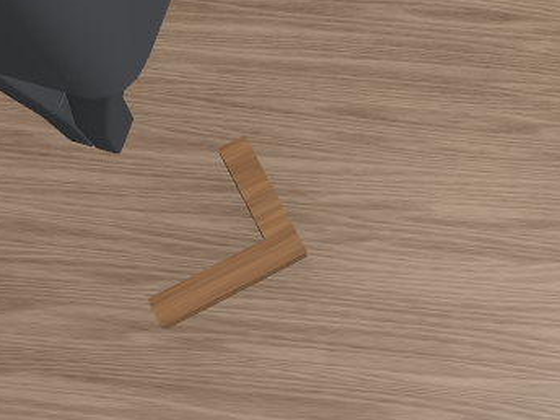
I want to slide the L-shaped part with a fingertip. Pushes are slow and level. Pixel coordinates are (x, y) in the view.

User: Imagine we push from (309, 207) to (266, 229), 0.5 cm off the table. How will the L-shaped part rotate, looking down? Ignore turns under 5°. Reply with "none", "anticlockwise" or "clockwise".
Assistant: none
